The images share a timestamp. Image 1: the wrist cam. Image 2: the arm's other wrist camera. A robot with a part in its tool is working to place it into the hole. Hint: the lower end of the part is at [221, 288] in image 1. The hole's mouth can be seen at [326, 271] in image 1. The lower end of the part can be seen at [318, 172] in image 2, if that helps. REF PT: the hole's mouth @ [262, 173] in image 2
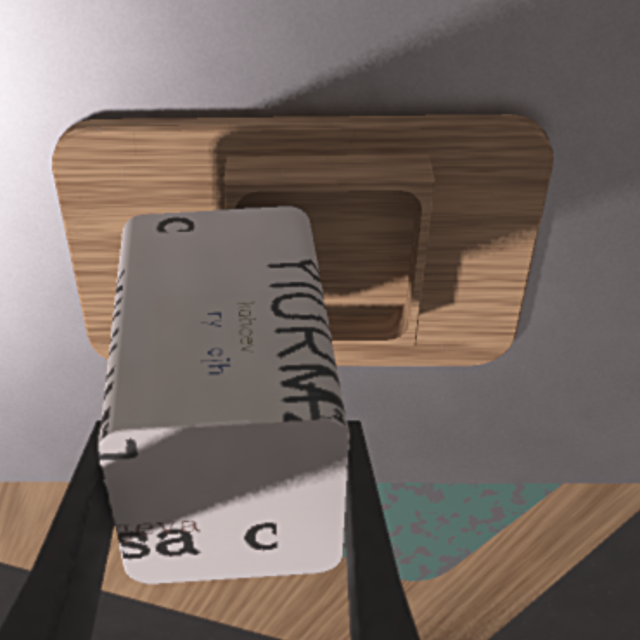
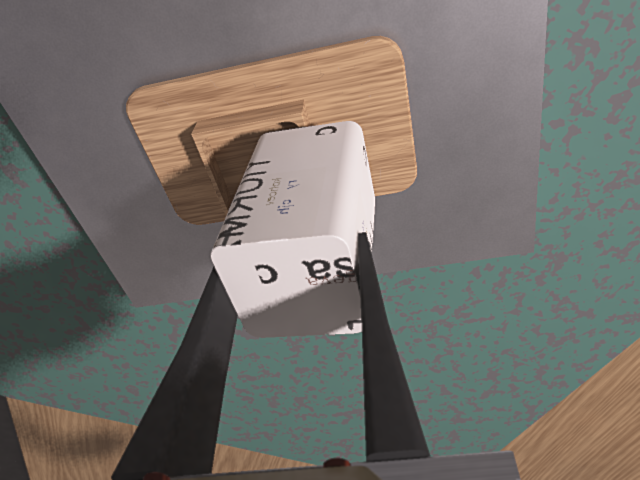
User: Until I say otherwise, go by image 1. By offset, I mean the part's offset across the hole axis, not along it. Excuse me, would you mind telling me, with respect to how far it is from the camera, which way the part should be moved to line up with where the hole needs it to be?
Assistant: Nearer the camera
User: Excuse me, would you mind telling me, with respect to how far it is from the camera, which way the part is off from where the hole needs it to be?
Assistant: Too far from the camera
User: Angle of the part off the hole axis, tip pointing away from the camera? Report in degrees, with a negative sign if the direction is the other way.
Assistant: 0.2
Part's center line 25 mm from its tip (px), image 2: [309, 210]
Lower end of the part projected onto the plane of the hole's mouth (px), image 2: [319, 163]
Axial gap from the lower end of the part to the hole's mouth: 7 mm
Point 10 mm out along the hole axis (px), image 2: [259, 186]
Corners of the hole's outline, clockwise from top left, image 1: [233, 191], [424, 190], [408, 340], [242, 340]
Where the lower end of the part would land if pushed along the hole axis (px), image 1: [223, 271]
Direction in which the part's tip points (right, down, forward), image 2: [0.12, -0.64, 0.75]
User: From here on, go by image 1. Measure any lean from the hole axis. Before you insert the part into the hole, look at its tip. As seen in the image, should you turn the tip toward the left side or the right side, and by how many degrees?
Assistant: The right side, 5.1 degrees
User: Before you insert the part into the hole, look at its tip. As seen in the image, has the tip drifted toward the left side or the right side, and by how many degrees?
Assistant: The left side, 5.1 degrees
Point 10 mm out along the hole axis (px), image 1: [327, 296]
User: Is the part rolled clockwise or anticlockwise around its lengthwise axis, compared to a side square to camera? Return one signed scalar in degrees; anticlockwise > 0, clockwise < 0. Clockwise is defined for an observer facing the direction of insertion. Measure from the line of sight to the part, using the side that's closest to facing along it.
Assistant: 1.6
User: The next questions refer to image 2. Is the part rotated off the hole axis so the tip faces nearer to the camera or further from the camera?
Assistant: Nearer
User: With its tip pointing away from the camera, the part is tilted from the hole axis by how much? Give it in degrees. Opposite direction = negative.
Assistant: -1.9
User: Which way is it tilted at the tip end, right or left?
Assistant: right
